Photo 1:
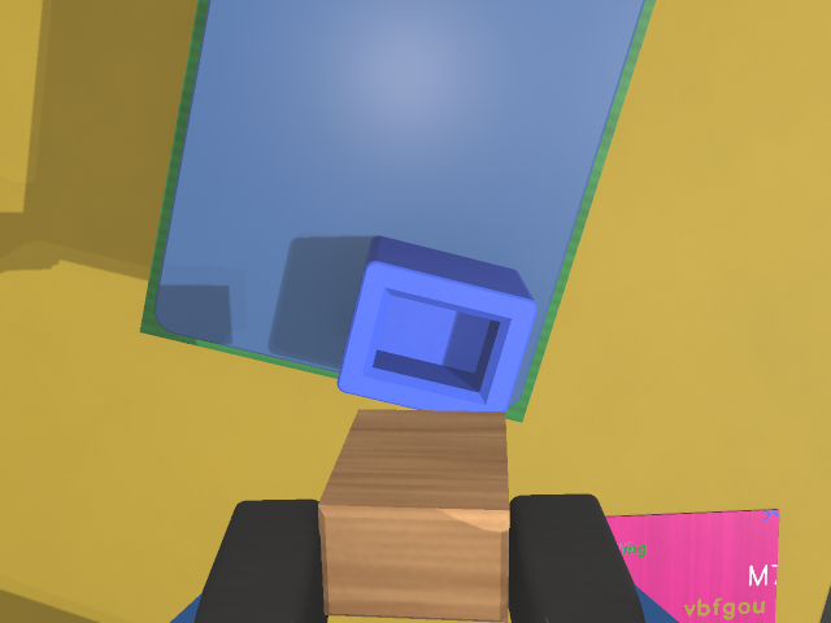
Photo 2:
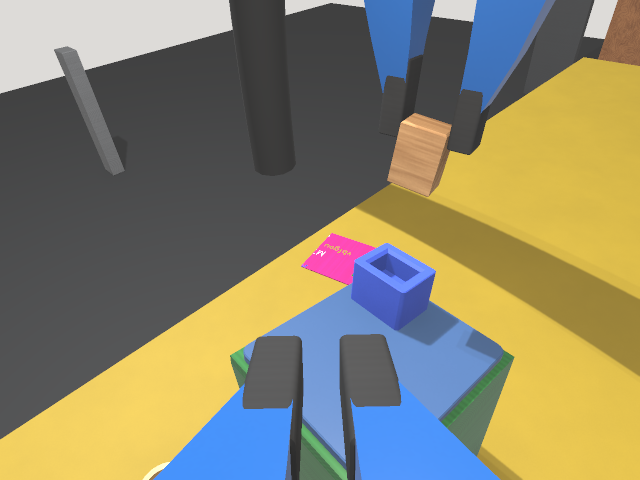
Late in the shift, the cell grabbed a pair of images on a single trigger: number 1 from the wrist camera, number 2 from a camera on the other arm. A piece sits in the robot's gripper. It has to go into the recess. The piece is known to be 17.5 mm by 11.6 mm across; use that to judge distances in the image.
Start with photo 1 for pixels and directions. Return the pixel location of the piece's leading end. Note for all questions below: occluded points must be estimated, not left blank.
x=432, y=452
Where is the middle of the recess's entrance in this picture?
x=436, y=347
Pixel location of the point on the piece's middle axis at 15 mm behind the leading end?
x=422, y=512
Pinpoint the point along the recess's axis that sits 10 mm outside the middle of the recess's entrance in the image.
x=438, y=367
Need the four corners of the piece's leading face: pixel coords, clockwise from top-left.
x=365, y=412, x=498, y=415, x=498, y=492, x=368, y=488
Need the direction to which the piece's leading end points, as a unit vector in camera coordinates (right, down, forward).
[0.09, -0.25, 0.96]
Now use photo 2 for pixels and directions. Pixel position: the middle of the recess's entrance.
x=394, y=265
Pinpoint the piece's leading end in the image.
x=412, y=184
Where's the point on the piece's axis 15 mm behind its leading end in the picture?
x=422, y=150
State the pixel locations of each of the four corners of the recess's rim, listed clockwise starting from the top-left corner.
x=369, y=261, x=388, y=250, x=420, y=269, x=402, y=282
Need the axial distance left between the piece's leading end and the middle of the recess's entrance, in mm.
42.0
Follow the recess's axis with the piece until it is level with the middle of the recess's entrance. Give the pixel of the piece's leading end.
x=398, y=267
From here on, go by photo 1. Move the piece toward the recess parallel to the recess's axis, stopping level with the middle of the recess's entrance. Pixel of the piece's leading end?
x=424, y=344
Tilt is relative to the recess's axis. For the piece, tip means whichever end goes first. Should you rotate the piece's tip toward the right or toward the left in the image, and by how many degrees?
Toward the left, 5.6°
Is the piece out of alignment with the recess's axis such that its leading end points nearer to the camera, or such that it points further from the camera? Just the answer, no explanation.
further
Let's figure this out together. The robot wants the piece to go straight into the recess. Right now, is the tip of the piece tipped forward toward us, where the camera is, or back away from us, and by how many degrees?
Back away from us, 1.8 degrees.
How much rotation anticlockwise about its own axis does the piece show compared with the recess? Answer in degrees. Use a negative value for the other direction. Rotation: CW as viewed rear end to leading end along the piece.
15.4
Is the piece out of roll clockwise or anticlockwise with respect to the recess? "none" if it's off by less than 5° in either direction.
anticlockwise
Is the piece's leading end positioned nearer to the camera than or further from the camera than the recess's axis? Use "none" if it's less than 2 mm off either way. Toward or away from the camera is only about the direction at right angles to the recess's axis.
none
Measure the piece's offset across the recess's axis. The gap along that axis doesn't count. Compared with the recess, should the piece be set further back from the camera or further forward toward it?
Further back
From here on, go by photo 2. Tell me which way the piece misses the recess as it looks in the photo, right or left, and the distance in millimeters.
Right, 1.6 millimeters
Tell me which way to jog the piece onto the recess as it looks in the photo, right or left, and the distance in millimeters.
Left, 1.6 millimeters
